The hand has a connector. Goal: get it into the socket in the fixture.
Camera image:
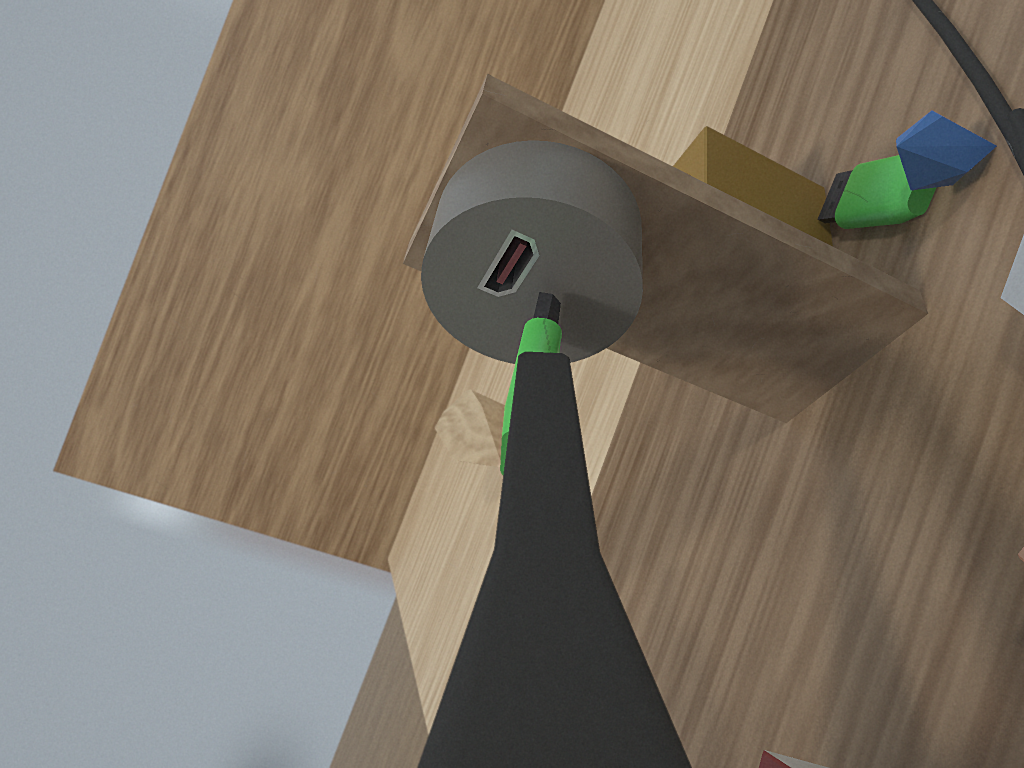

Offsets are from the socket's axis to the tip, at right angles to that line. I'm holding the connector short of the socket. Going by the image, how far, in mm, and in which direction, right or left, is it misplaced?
8.8 mm, right
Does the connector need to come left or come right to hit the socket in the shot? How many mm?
Left, 8.8 mm
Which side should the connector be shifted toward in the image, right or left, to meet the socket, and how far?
Left, 8.8 mm
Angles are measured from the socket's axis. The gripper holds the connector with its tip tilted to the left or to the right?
The tip is tilted to the right.
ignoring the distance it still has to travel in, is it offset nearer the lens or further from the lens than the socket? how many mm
further from the lens, 10.1 mm
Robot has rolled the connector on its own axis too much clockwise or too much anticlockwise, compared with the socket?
anticlockwise
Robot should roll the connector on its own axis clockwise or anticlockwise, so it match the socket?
clockwise
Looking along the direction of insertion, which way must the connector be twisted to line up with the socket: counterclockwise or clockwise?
clockwise
